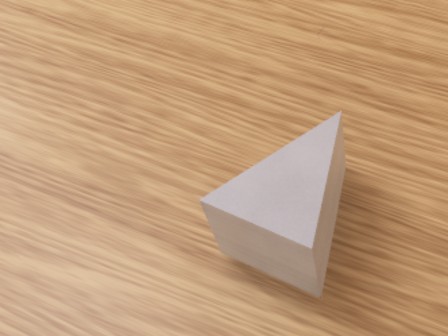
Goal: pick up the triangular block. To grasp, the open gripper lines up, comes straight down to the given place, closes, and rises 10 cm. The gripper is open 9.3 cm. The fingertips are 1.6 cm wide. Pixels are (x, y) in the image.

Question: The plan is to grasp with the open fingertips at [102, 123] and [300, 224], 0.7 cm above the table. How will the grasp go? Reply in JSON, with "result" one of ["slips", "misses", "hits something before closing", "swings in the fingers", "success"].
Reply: {"result": "hits something before closing"}
